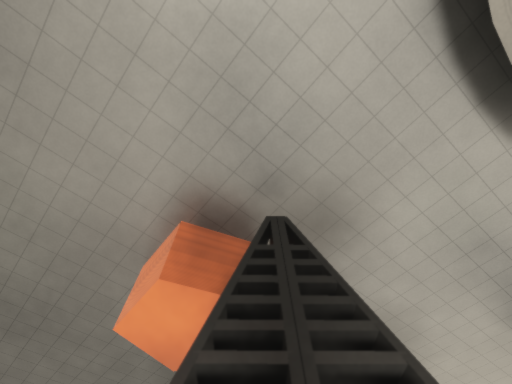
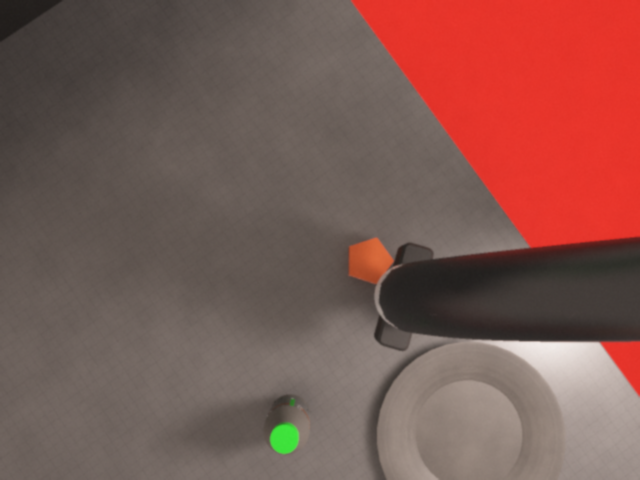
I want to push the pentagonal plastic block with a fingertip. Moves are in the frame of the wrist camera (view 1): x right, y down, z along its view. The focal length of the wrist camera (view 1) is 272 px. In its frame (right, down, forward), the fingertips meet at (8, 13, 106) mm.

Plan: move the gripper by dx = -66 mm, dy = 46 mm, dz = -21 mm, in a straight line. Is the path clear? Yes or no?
No
